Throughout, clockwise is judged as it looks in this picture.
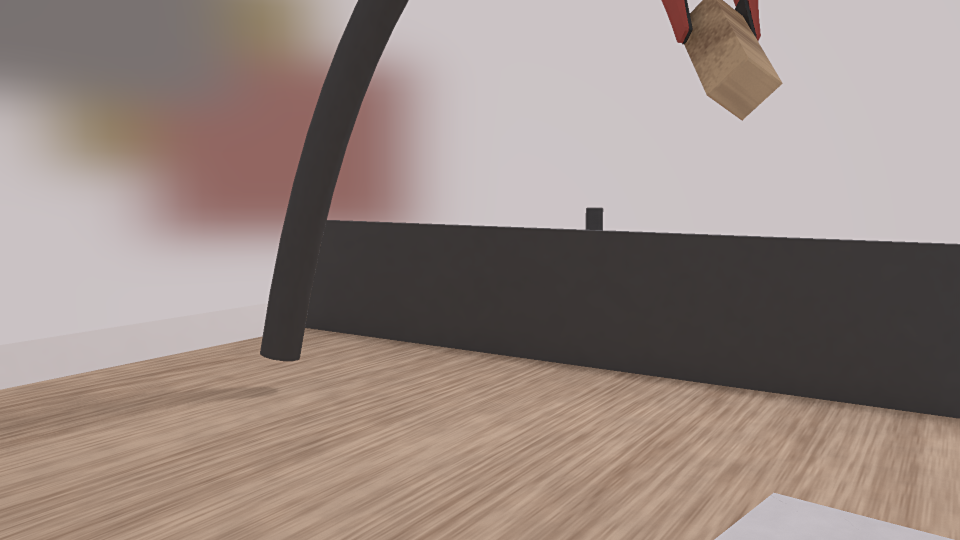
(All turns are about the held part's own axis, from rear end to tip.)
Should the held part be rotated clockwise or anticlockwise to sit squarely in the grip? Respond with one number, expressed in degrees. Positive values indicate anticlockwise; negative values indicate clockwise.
28
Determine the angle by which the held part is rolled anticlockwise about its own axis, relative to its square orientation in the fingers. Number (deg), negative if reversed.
-28
